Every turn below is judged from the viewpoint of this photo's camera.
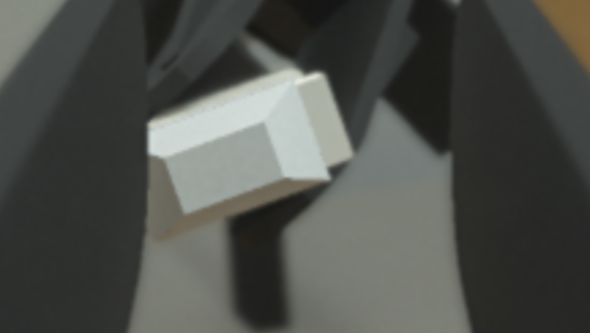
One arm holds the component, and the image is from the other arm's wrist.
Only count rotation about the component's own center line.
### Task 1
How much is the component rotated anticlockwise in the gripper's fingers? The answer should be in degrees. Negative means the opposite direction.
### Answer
-25
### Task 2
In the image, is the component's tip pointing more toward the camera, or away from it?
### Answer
toward
